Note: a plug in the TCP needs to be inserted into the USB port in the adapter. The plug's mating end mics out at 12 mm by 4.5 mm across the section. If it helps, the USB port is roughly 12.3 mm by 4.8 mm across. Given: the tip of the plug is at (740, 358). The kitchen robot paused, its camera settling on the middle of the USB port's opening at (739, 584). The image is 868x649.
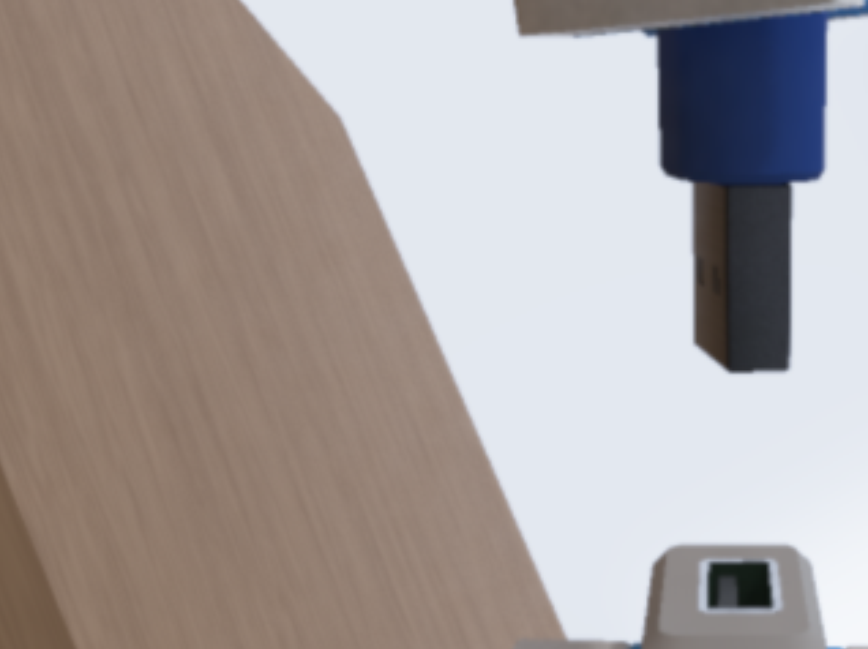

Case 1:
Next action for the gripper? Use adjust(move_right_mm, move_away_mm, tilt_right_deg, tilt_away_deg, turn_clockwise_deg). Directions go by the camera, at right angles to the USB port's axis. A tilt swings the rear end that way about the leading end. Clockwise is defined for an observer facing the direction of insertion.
adjust(-0.1, 0.0, 0, 0, 12)

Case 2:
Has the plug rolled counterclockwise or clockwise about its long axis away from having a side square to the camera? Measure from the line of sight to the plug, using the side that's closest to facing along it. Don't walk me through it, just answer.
Counterclockwise

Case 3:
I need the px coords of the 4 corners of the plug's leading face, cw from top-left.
(693, 347), (752, 344), (791, 372), (726, 374)

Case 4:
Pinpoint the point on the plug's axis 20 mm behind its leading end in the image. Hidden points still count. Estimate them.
(739, 46)

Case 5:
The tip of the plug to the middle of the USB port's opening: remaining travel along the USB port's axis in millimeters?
16.6 mm

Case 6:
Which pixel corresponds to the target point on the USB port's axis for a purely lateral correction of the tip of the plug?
(738, 358)

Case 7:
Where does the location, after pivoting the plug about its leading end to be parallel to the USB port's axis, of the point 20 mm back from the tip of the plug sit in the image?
(739, 46)

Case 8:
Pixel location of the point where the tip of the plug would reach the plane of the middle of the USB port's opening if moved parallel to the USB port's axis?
(740, 584)
